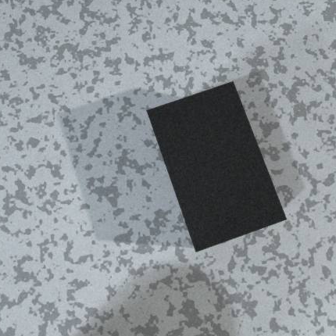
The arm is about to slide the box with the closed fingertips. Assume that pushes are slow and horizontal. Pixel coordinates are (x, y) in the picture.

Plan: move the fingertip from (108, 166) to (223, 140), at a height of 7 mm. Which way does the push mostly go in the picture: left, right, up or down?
right

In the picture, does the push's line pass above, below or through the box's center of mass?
Above it

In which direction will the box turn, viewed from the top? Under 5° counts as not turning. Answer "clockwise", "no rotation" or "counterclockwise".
clockwise
